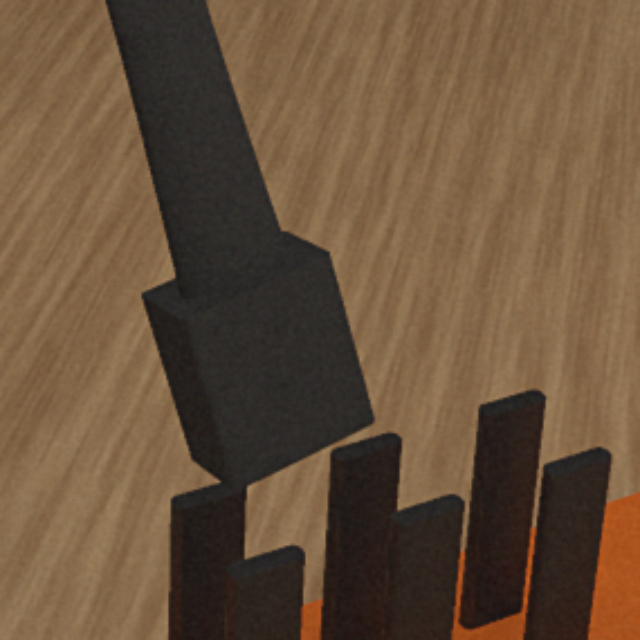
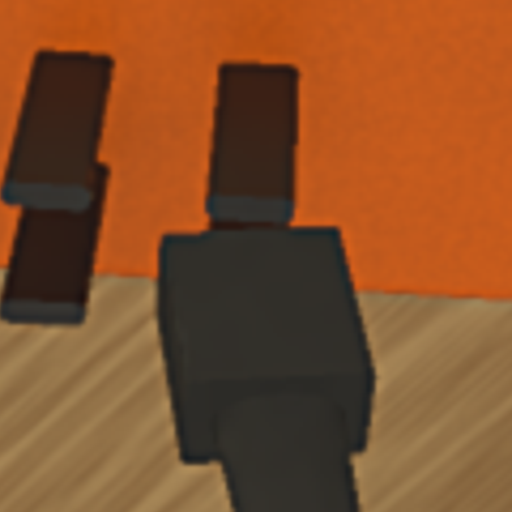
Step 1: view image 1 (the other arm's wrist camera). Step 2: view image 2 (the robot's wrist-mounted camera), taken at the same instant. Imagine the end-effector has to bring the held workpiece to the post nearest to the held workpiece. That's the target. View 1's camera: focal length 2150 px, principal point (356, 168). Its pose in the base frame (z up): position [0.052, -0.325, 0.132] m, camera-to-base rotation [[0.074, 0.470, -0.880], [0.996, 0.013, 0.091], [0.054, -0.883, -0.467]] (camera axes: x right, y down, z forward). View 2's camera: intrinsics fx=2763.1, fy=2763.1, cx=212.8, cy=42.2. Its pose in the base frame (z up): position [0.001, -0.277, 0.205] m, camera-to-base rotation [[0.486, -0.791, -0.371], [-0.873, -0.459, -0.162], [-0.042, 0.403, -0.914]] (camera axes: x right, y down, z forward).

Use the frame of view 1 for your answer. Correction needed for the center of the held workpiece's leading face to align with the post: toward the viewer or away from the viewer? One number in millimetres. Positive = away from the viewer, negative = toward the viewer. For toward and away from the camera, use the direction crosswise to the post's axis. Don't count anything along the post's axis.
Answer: 1.7
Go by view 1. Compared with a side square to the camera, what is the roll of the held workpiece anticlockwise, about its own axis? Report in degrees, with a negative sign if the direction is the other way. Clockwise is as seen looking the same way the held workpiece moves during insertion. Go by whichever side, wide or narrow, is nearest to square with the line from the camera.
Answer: 21
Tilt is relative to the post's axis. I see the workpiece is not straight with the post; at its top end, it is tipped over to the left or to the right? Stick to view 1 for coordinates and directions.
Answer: It is tipped to the left.
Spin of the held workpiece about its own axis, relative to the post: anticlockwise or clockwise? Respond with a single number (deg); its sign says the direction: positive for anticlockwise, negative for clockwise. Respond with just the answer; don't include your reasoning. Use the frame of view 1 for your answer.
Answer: 0
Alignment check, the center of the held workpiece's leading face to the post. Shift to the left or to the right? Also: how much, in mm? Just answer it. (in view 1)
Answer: 1.0 mm left
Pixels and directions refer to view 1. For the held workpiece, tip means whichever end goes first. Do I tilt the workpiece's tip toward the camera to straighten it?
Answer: No.
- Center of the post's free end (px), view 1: (266, 561)
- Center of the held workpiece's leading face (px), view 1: (284, 442)
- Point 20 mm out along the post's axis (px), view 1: (275, 344)
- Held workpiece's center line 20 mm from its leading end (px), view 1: (213, 199)
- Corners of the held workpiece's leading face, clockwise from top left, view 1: (190, 461), (329, 394), (379, 423), (235, 495)
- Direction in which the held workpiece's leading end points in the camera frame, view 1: [0.24, 0.91, 0.34]
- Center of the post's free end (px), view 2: (250, 209)
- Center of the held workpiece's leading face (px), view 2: (246, 267)
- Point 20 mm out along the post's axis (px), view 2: (240, 348)
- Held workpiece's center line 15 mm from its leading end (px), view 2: (279, 429)
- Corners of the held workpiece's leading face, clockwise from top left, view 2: (159, 230), (340, 221), (330, 304), (153, 313)
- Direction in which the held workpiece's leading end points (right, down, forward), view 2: [-0.14, -0.63, 0.77]
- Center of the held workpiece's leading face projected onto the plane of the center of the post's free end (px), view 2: (251, 185)
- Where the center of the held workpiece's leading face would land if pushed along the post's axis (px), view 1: (277, 575)
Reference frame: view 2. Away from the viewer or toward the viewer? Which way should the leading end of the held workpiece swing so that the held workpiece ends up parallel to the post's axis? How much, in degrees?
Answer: 15° away
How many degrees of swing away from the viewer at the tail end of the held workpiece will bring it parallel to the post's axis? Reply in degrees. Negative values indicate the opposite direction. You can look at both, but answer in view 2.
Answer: -15
